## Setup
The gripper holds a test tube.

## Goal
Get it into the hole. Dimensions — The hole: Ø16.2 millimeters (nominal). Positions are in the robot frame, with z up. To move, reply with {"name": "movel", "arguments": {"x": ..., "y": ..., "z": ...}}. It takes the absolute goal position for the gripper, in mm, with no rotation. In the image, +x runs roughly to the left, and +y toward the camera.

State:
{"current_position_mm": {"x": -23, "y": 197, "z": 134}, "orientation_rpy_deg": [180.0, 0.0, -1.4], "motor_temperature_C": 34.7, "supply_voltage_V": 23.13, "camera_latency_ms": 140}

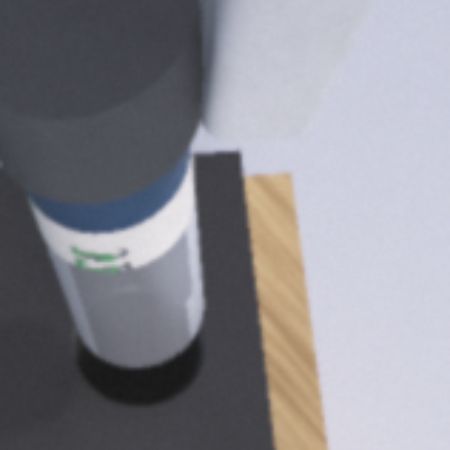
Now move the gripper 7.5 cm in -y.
{"name": "movel", "arguments": {"x": -23, "y": 122, "z": 134}}

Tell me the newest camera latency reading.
140 ms

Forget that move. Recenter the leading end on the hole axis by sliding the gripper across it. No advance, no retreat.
{"name": "movel", "arguments": {"x": -23, "y": 198, "z": 134}}
